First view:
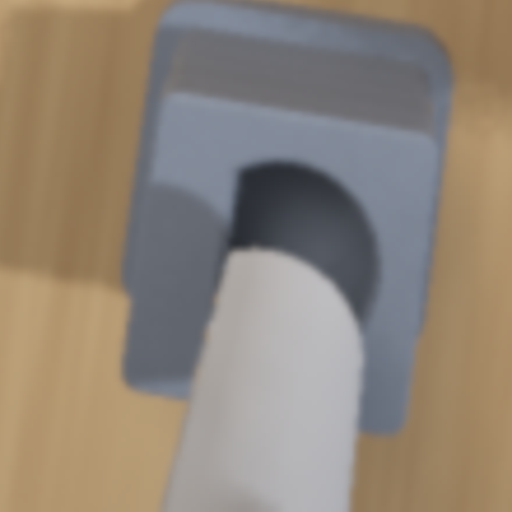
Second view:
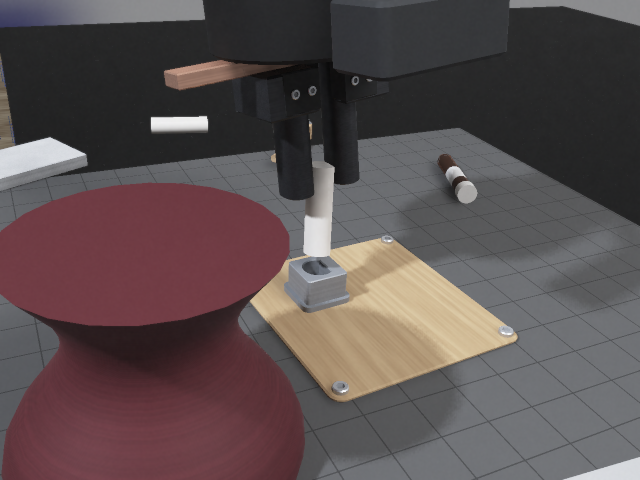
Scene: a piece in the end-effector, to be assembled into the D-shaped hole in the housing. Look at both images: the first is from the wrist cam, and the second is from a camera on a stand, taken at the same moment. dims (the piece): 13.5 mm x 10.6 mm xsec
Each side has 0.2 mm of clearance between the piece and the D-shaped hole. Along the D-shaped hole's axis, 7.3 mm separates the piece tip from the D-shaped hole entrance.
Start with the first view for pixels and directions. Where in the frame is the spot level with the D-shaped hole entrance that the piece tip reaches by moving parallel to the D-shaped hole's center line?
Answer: (268,285)

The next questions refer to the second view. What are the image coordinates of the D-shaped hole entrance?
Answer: (317,267)

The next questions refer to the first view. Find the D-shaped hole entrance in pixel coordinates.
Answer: (279,265)

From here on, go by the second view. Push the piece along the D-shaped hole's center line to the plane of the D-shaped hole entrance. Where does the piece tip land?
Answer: (317,265)

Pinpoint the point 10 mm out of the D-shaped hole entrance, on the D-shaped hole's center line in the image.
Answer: (318,248)

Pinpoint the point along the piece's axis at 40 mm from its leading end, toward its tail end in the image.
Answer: (321,167)

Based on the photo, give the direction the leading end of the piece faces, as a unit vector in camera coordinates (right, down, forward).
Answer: [-0.05, 0.94, 0.33]

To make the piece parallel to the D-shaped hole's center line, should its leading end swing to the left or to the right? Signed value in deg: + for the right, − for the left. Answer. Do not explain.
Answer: 0

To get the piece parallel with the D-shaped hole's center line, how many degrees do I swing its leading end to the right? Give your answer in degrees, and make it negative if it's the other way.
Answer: 0

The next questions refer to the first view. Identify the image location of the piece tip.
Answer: (262,349)

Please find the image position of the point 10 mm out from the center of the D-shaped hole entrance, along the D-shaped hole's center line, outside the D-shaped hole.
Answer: (271,353)

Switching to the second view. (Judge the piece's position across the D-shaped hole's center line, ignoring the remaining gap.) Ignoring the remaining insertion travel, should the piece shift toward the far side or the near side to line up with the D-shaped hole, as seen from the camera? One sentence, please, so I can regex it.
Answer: It should shift toward the near side.

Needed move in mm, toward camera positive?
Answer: 1.6 mm

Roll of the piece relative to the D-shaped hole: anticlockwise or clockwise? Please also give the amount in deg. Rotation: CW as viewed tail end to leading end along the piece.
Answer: Clockwise, 9 degrees

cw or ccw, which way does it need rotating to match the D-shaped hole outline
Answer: ccw

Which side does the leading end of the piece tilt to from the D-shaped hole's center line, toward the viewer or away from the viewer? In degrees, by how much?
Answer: Toward, 8 degrees

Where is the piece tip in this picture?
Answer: (318,251)

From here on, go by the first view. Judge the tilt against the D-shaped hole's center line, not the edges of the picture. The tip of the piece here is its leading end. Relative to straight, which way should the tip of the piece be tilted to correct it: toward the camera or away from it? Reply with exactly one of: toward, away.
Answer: away

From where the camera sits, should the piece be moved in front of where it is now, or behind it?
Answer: in front

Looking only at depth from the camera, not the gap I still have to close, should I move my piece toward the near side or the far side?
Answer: Toward the near side.
